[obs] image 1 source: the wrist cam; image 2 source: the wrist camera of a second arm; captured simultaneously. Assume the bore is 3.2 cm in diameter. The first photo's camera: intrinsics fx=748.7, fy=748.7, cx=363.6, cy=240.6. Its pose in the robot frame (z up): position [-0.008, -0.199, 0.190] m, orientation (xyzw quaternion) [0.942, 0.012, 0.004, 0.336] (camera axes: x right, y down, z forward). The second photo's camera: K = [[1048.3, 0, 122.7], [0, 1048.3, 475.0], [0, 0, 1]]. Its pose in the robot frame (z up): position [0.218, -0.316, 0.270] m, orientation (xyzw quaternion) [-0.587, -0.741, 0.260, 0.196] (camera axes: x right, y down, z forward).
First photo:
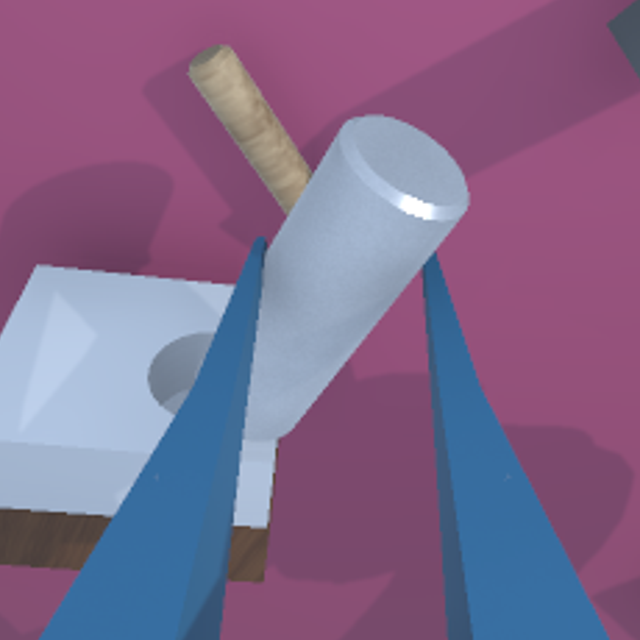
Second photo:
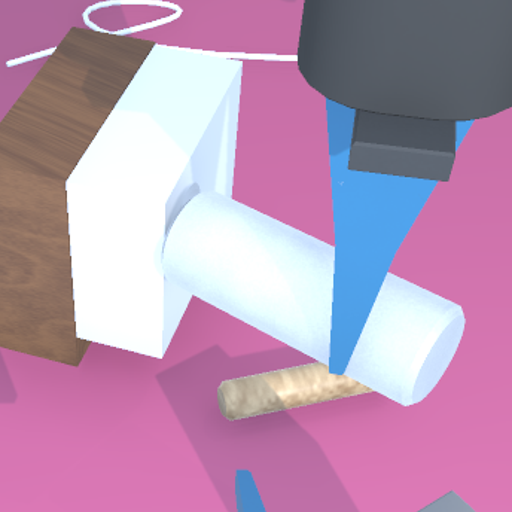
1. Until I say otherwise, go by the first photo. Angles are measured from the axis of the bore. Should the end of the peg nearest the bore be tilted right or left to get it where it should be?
right

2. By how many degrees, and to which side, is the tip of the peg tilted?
20° to the left

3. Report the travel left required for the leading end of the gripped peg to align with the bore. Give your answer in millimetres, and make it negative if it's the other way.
11

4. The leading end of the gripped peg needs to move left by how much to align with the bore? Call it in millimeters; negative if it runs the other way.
11

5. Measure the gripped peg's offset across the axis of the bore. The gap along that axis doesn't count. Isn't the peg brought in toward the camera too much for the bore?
Yes

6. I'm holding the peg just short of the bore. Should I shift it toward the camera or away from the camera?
I should shift it away from the camera.

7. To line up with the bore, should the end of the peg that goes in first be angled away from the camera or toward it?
toward

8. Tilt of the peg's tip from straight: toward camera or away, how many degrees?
Away, 4°
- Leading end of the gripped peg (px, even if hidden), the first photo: (247, 394)
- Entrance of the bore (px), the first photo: (206, 374)
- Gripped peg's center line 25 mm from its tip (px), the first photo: (285, 339)
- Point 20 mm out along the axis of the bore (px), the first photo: (207, 324)
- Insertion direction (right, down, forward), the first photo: [-0.14, 0.77, 0.63]
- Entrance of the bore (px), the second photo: (185, 232)
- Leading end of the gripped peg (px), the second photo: (188, 235)
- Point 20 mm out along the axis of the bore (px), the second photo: (245, 246)
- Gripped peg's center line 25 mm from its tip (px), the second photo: (254, 268)
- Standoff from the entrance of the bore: 5 mm
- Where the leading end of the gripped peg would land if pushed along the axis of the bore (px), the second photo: (174, 232)
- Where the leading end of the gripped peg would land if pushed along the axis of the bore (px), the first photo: (246, 405)

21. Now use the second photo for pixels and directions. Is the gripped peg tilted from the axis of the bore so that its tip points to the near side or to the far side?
Far side

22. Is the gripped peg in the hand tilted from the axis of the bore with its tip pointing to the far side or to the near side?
Far side
